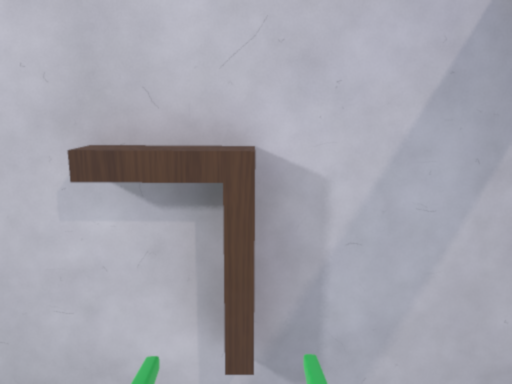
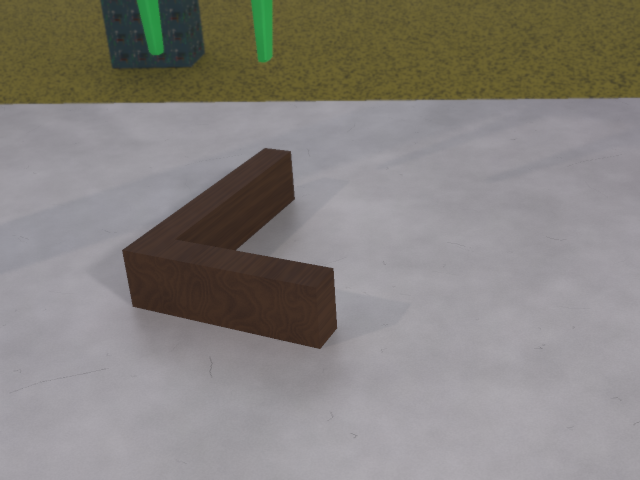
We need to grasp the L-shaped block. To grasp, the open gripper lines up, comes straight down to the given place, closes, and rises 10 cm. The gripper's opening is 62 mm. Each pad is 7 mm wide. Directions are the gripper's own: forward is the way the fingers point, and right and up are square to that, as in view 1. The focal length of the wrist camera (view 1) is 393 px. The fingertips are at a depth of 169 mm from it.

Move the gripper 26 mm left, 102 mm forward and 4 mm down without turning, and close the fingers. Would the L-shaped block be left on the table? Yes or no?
Yes
